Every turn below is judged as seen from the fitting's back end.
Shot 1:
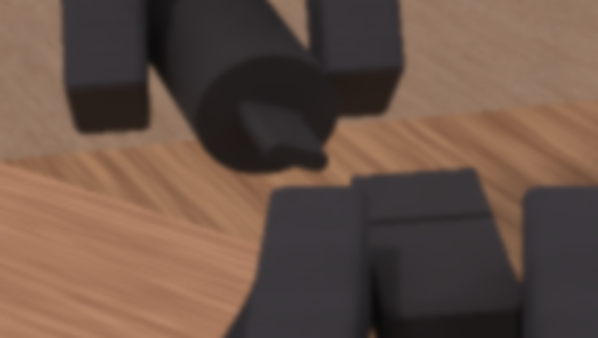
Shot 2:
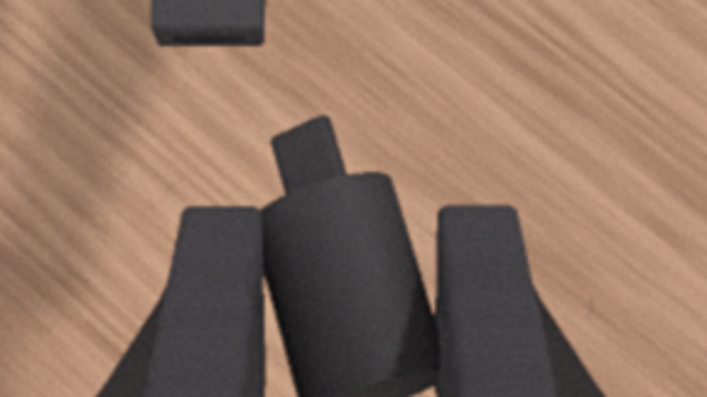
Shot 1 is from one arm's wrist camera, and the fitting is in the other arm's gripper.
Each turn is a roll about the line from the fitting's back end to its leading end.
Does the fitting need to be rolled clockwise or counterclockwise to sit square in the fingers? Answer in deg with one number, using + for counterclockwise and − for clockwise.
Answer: -27
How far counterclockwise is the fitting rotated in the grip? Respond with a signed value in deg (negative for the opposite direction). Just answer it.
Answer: 27
